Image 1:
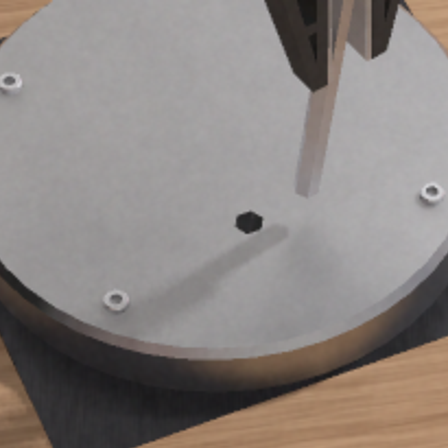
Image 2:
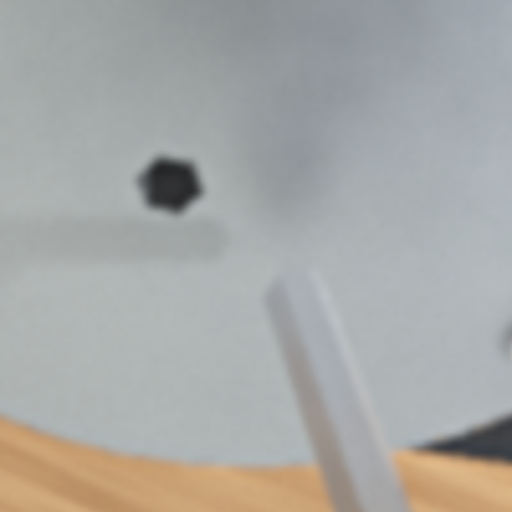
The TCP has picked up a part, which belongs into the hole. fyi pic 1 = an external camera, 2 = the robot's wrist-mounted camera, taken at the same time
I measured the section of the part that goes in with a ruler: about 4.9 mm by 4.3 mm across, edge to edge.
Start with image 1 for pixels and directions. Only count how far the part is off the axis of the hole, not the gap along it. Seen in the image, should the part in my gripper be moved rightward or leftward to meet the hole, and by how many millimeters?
Leftward, 11 mm
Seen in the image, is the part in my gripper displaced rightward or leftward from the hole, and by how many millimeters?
Rightward, 11 mm
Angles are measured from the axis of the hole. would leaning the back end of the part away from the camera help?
no
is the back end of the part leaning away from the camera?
yes
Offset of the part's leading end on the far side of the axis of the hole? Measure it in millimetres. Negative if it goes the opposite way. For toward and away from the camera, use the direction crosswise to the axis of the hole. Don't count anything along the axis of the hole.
1
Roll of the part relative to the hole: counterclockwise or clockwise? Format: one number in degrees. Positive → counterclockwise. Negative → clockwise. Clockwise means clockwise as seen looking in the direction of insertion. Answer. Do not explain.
14
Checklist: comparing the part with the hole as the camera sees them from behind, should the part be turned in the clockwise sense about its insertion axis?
Yes
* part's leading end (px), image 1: [305, 189]
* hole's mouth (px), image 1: [249, 222]
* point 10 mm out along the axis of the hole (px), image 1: [246, 187]
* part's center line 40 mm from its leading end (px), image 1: [334, 29]
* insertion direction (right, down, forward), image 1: [-0.04, 0.49, 0.87]
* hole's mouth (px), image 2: [169, 185]
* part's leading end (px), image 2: [293, 291]
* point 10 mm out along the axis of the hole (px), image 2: [165, 250]
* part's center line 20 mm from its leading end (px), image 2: [356, 464]
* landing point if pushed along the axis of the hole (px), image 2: [289, 241]
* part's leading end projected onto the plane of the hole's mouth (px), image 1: [307, 215]
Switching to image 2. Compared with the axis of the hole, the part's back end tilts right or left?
right
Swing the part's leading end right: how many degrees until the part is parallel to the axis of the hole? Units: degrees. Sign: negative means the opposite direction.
9
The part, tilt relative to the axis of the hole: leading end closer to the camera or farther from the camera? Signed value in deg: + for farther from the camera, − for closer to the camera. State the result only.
-3
